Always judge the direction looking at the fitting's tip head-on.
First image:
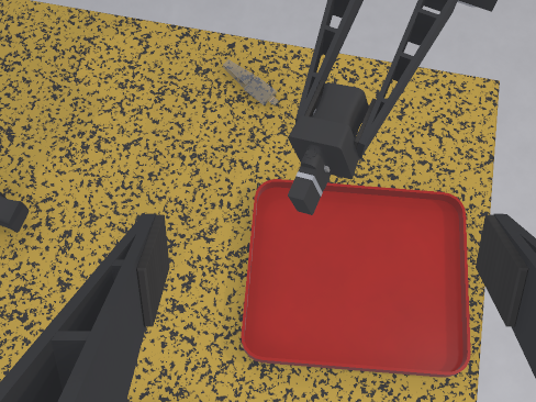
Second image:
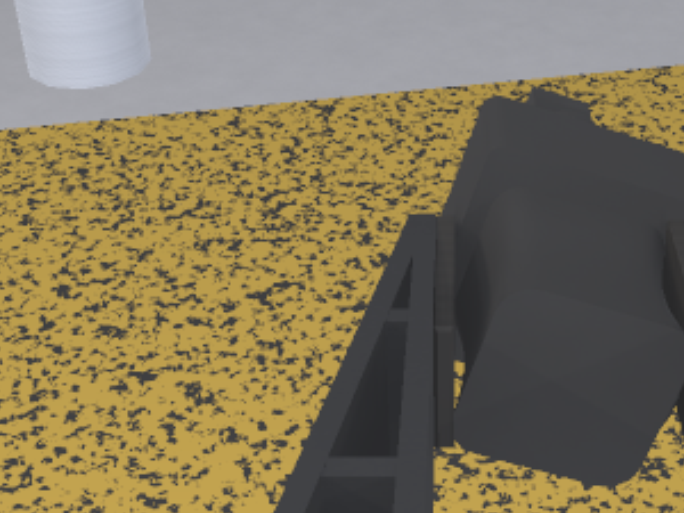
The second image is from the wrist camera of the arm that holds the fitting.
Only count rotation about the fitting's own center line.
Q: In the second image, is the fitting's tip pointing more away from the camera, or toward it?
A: Away

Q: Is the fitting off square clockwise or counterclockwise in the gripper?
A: Counterclockwise

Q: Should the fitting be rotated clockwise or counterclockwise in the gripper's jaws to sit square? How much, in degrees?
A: 18° clockwise
